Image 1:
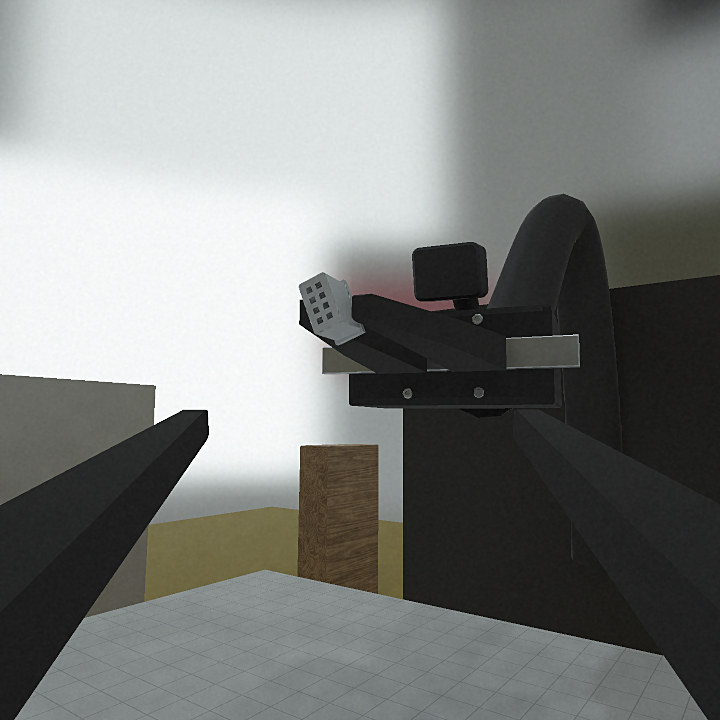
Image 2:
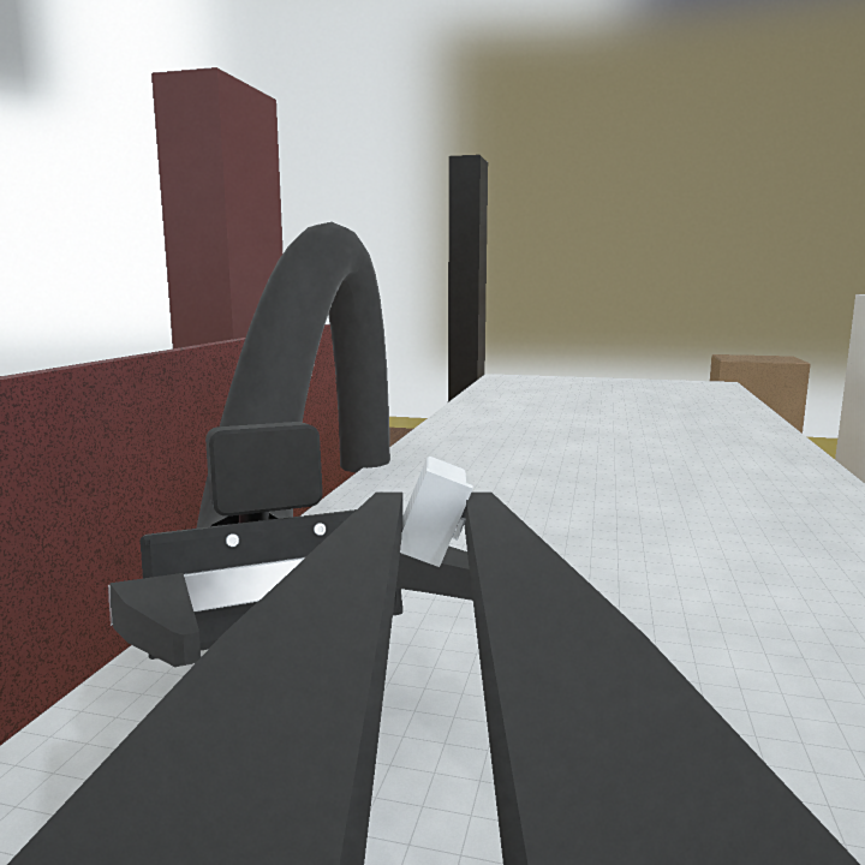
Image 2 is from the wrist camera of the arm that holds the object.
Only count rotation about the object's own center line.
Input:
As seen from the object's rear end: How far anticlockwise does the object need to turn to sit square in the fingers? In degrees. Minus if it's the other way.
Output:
21.7
